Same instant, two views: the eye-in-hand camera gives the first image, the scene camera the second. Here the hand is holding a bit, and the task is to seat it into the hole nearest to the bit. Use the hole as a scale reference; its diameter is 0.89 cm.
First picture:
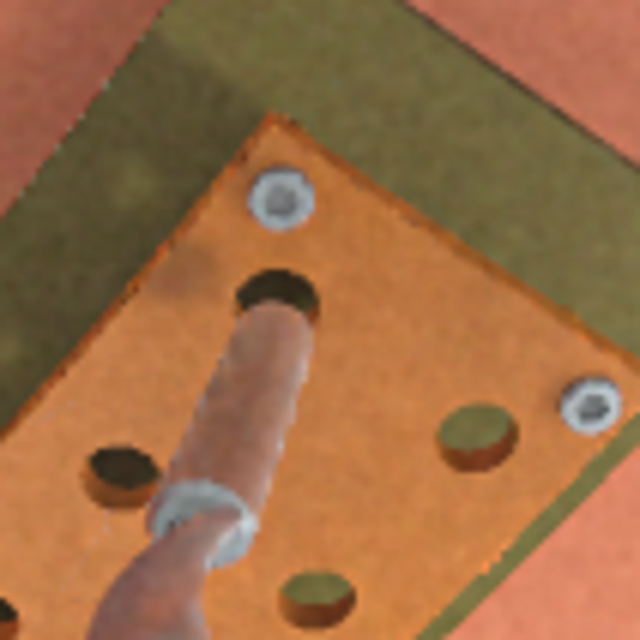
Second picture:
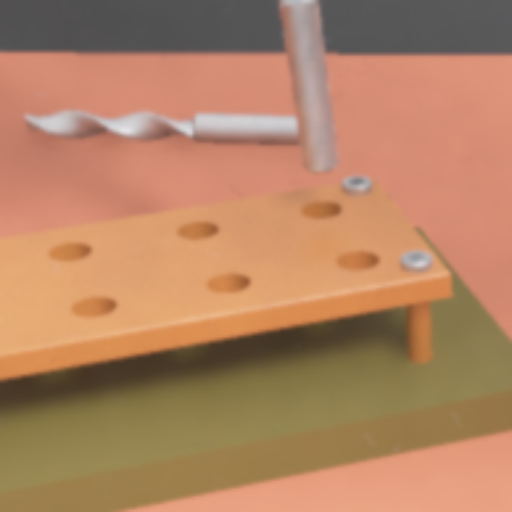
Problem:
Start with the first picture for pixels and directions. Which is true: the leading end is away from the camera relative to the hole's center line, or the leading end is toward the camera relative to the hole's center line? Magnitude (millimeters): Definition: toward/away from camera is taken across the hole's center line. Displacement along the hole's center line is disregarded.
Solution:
1 mm toward

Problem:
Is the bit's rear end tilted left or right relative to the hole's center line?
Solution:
left
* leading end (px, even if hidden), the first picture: (274, 336)
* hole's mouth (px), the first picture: (276, 308)
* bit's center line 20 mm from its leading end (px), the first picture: (239, 426)
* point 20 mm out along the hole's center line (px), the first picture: (270, 393)
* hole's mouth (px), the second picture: (321, 210)
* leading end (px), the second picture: (321, 168)
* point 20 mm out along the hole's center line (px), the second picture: (316, 123)
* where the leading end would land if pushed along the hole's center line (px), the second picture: (324, 208)
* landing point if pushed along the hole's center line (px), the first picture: (277, 300)

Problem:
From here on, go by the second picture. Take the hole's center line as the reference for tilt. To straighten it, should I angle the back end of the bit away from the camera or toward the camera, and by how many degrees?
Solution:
Toward the camera, 5 degrees

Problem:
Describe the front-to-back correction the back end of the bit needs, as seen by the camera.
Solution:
Leaning toward the camera

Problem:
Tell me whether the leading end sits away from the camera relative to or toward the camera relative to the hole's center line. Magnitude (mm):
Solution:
1 mm away
